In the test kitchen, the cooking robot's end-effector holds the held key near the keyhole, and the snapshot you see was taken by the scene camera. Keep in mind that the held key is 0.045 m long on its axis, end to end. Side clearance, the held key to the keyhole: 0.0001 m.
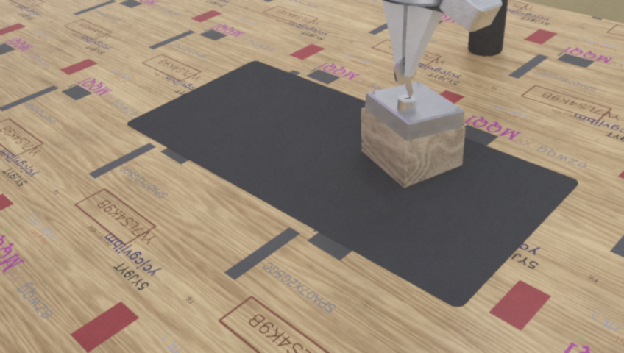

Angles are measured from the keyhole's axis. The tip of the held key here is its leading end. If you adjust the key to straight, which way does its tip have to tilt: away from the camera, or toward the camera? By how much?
Toward the camera, 12 degrees
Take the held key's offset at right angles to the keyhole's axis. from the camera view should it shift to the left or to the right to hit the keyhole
to the left
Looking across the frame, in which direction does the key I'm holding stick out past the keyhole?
To the right.
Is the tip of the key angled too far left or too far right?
Too far right
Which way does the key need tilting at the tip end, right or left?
Left
